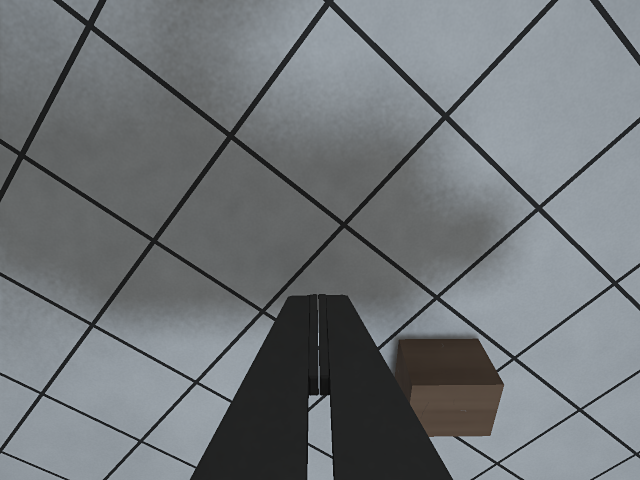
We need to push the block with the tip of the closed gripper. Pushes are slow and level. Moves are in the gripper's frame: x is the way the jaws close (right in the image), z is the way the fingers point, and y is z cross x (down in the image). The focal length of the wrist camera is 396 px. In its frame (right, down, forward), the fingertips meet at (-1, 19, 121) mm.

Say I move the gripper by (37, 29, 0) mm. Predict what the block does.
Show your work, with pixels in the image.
The push goes from (317, 301) to (427, 371).
In the image, it goes mostly right.
The center of mass is at (443, 386). Projected to the push's height, it's at (440, 379).
The push's line passes through the center of mass.
Pushing right, through the center of mass, slides it with almost no turn.
Answer: It slides along with almost no turn.
